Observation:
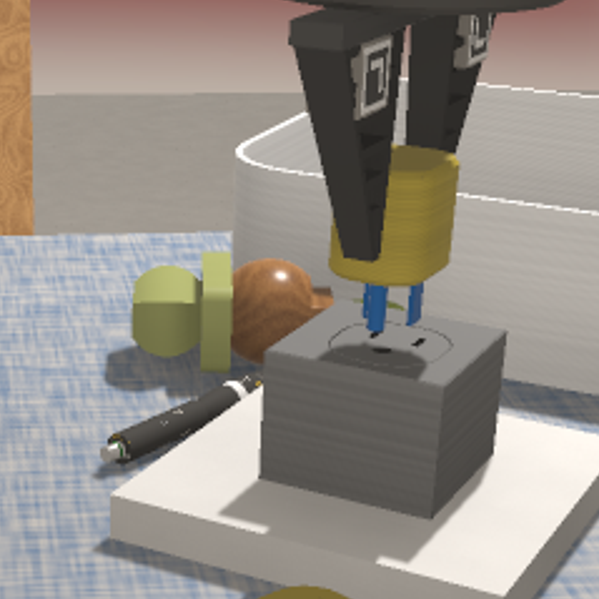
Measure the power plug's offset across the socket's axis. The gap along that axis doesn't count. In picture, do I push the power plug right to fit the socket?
Yes
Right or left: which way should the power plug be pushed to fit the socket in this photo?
It should be pushed to the right.
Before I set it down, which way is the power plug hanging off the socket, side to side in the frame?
Left
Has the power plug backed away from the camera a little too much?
No
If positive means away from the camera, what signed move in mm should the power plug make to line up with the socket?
+5.5 mm
